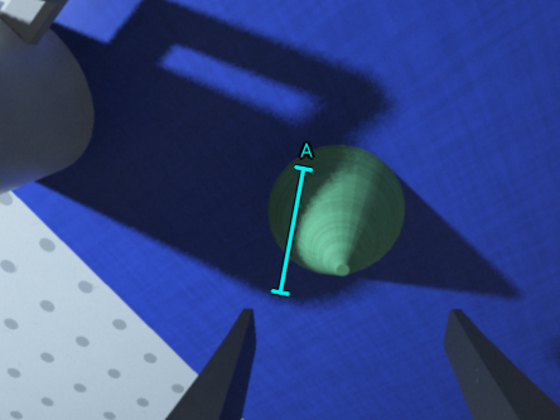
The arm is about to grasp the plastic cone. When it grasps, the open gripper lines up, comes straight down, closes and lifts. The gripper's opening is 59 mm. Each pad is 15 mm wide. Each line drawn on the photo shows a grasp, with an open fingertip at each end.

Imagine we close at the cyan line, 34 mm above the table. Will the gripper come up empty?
Yes.
